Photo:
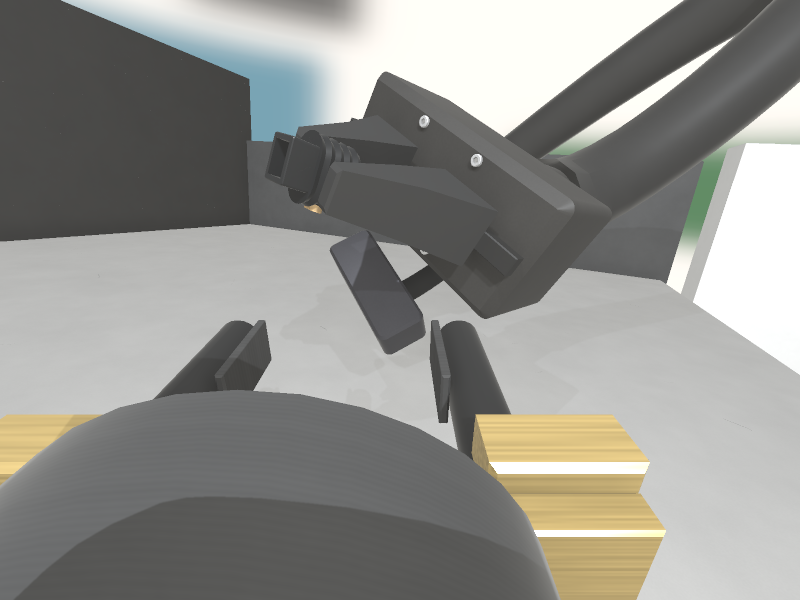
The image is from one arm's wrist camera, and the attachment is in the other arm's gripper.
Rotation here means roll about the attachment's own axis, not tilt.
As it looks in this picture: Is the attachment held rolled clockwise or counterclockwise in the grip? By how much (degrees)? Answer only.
18 degrees counterclockwise

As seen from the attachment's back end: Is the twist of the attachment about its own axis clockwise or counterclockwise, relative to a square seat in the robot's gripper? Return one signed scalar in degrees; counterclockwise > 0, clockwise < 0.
-18
